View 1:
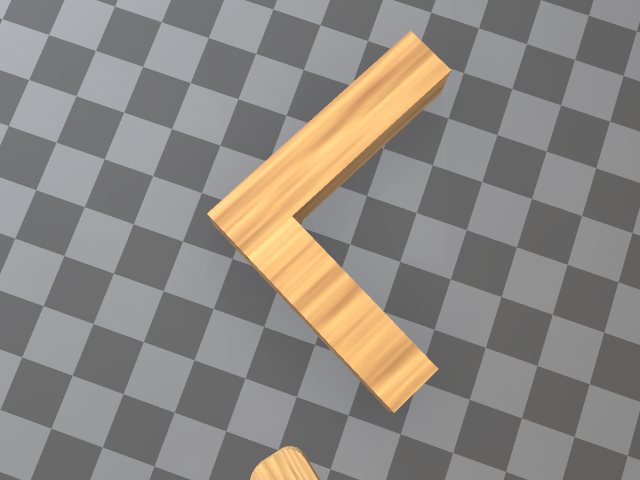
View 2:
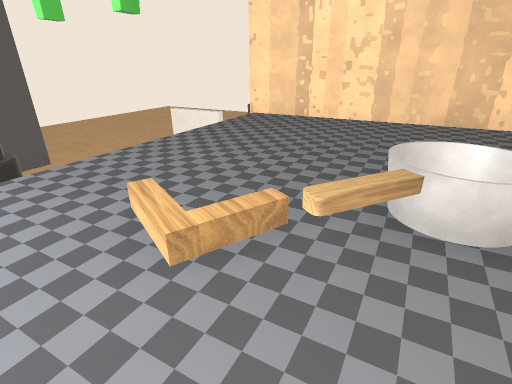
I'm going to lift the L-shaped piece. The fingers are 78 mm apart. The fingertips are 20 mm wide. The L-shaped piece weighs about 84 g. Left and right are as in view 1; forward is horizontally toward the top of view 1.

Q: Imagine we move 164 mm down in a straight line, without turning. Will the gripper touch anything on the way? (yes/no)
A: yes
